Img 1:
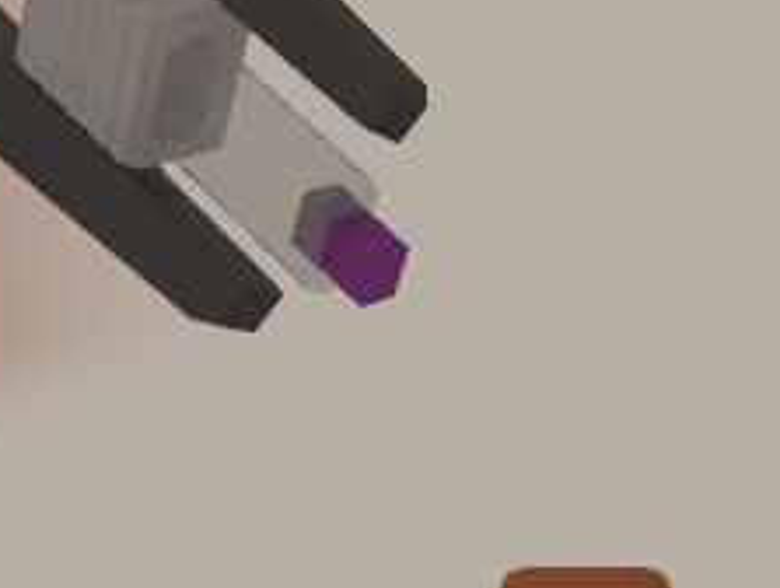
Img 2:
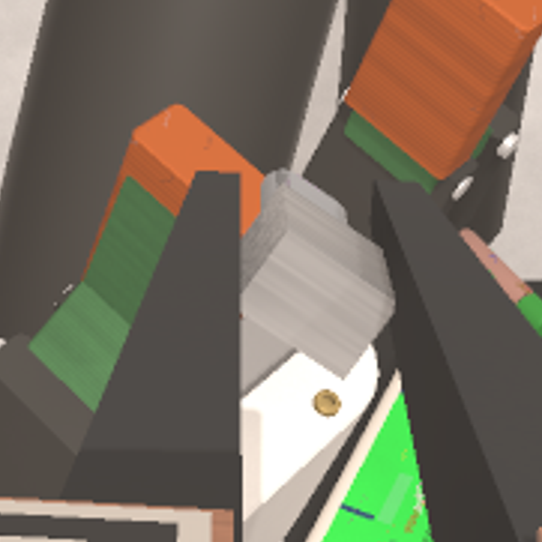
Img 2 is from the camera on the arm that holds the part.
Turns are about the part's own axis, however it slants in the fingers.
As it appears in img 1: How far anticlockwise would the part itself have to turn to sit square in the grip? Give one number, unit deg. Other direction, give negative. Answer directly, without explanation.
-32
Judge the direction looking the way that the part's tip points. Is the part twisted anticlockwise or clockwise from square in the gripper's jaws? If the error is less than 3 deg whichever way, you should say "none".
Clockwise
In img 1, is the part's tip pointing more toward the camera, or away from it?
Toward
